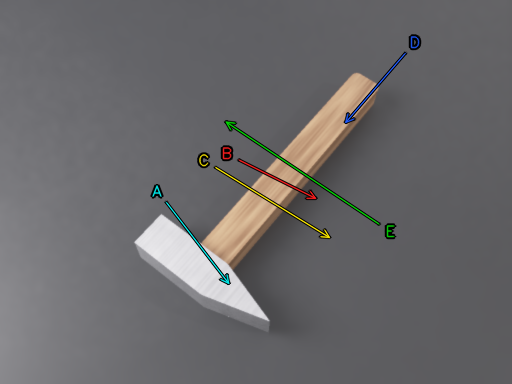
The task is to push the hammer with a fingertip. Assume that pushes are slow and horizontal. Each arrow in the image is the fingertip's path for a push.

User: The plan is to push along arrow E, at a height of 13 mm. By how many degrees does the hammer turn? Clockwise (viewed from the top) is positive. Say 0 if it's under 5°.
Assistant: -40

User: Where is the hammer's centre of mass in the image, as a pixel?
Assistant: (208, 258)
